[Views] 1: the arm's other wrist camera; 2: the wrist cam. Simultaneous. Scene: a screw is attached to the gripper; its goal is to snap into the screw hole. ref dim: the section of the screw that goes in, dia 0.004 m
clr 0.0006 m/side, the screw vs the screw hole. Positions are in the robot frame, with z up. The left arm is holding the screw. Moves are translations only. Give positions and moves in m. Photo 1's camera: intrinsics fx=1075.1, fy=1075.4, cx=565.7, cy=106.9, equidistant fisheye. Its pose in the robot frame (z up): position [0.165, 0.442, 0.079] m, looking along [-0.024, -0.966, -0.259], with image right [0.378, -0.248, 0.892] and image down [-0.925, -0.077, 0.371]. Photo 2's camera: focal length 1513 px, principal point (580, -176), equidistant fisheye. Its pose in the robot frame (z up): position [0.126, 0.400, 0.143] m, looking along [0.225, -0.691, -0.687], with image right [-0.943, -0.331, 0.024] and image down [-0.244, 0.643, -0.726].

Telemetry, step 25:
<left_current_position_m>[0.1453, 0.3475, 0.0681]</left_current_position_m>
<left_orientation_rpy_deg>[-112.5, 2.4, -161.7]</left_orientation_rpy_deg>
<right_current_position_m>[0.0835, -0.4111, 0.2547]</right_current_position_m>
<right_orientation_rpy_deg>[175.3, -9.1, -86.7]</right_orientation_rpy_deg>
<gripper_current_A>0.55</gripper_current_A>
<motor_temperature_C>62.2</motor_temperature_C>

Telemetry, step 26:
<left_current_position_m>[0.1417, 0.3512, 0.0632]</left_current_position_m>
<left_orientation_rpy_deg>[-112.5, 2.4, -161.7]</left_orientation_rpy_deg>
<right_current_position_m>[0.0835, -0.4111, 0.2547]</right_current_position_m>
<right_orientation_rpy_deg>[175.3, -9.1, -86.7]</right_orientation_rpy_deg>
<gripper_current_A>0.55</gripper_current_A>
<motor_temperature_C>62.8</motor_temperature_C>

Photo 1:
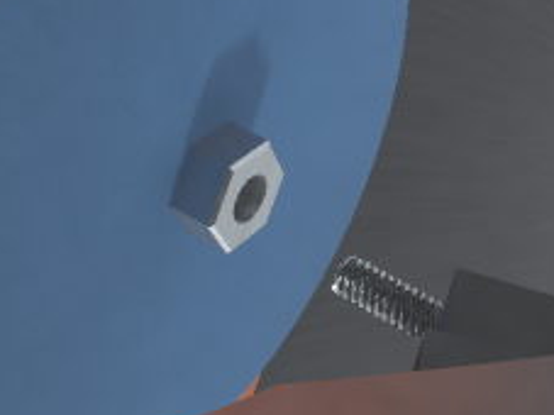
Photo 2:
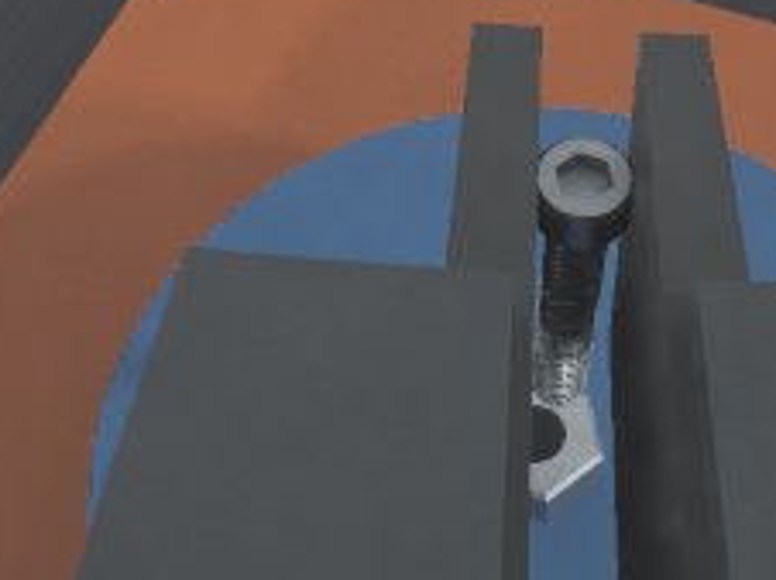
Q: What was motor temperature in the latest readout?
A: 62.8 C
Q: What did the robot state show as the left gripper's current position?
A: [0.1417, 0.3512, 0.0632]
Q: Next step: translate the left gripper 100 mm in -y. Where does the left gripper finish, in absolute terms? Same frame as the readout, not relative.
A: [0.1417, 0.2512, 0.0632]
